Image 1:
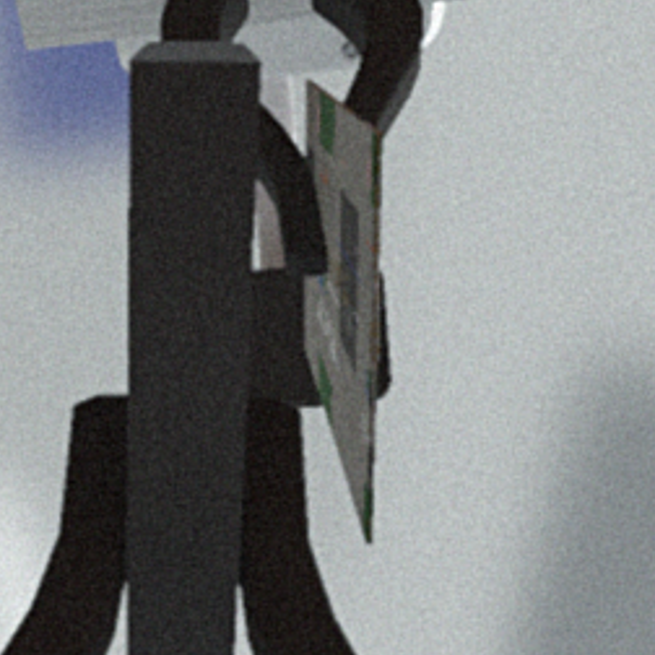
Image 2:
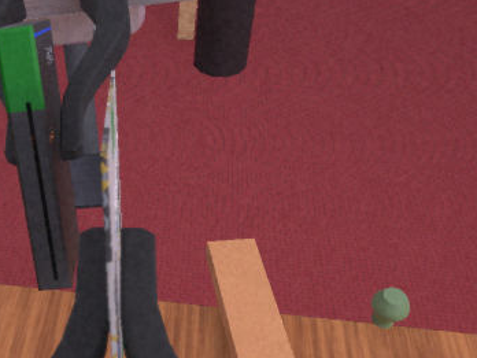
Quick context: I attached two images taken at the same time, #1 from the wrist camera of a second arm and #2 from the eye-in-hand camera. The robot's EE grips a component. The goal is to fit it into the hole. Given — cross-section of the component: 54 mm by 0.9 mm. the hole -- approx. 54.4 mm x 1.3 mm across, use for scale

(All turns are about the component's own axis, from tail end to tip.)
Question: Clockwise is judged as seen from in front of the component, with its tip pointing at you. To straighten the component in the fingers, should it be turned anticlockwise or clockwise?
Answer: Anticlockwise
